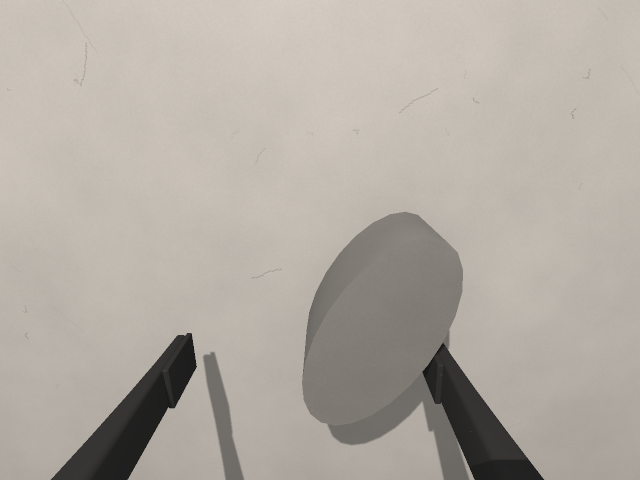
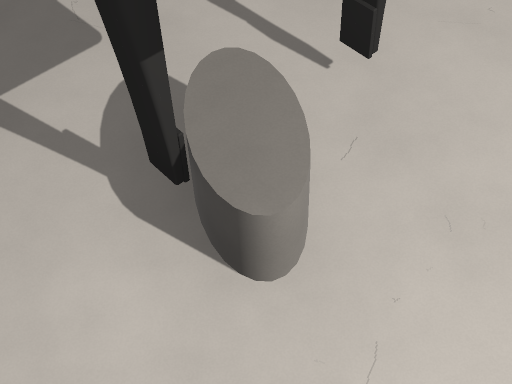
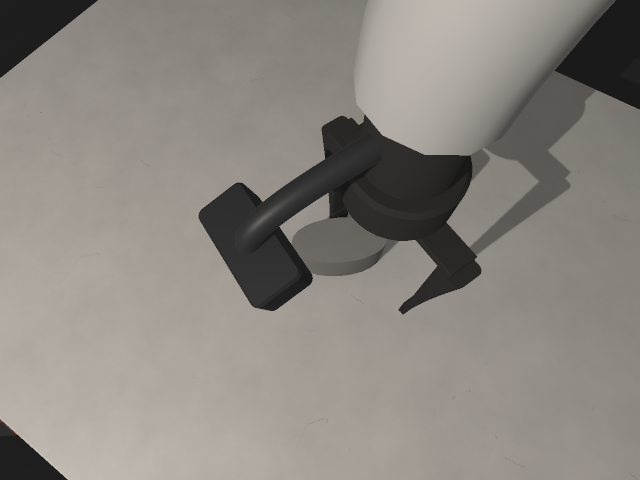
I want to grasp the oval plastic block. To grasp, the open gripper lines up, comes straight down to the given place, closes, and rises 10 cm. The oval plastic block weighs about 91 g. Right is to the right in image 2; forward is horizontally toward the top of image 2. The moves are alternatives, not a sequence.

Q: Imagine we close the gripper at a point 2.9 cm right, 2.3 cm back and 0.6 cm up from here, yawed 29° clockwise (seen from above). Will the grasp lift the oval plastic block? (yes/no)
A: no

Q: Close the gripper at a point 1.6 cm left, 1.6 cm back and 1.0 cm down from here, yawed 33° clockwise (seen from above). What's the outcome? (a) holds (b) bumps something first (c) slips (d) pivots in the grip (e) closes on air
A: a

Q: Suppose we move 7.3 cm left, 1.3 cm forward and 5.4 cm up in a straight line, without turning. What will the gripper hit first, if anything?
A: Nothing

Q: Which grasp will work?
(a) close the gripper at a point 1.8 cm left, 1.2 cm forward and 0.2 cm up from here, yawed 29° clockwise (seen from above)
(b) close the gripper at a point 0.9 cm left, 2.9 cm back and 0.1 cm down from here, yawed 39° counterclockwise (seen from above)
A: (b)

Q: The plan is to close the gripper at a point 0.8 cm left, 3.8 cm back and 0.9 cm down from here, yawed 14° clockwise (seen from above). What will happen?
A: It's held firmly, and lifts cleanly.

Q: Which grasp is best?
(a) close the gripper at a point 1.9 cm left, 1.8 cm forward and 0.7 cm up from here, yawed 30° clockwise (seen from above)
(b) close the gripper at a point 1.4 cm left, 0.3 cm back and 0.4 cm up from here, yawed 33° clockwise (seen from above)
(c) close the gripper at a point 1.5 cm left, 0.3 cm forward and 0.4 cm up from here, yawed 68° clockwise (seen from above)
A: (b)

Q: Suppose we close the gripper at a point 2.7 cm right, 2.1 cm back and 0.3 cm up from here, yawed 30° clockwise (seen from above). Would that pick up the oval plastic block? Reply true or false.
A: false

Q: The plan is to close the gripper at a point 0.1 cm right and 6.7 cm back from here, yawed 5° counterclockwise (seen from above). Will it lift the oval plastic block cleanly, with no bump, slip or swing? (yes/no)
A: no

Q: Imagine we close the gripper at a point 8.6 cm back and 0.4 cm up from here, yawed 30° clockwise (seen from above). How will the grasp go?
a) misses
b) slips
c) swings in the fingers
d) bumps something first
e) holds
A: a

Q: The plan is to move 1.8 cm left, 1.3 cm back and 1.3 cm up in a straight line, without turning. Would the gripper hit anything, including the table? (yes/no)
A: no
